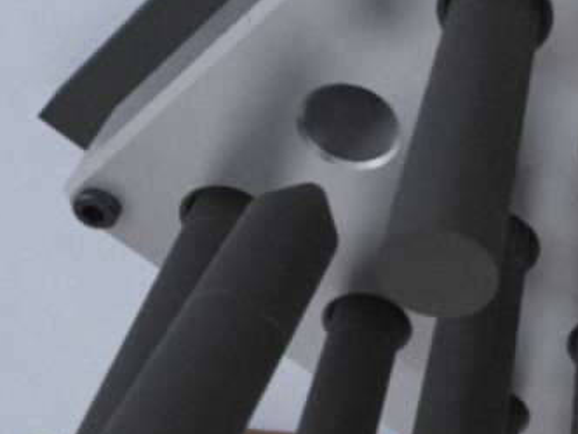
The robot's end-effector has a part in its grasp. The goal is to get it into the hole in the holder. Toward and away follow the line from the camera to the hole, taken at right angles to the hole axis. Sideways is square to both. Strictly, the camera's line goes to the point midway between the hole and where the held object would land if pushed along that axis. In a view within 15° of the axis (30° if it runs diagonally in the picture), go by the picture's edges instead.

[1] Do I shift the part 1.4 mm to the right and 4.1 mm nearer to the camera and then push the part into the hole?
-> No. That move goes the wrong way. Tilt the part's rear end 6.1° to the right, pivoting on its leading end. Shift the part 1.4 mm to the right and 4.1 mm further from the camera. Then guide it straight in.
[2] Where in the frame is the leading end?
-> [312, 194]
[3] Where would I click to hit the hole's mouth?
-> [349, 127]
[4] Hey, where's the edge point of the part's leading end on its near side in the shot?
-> [316, 183]
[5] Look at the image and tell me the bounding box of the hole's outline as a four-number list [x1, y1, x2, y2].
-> [301, 87, 397, 165]
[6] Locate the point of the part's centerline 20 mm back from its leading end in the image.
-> [244, 312]
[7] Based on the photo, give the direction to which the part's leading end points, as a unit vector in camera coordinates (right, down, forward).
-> [0.18, -0.60, 0.78]
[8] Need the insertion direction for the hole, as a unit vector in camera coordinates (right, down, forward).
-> [0.08, -0.62, 0.78]
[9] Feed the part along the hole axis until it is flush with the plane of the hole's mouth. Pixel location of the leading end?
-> [347, 101]
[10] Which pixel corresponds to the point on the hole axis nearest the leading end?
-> [314, 221]
